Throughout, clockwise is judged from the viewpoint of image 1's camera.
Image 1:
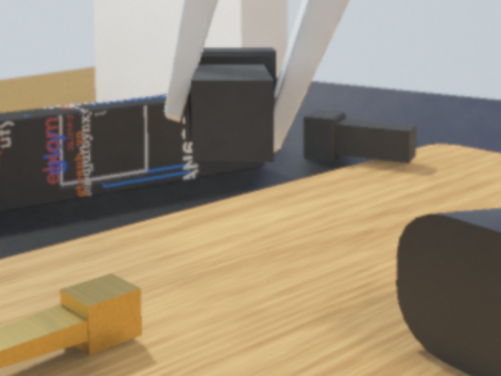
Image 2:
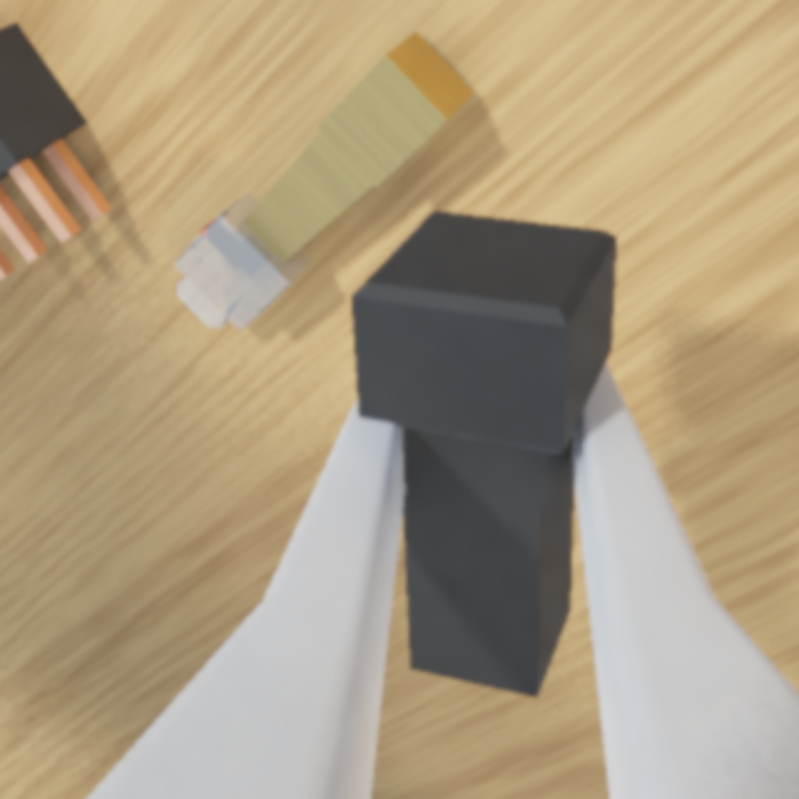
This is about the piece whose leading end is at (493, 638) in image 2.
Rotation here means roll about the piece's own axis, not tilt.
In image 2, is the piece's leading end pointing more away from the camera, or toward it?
away
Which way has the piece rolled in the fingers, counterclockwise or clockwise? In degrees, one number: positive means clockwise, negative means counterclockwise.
-18
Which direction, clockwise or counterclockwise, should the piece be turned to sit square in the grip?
clockwise
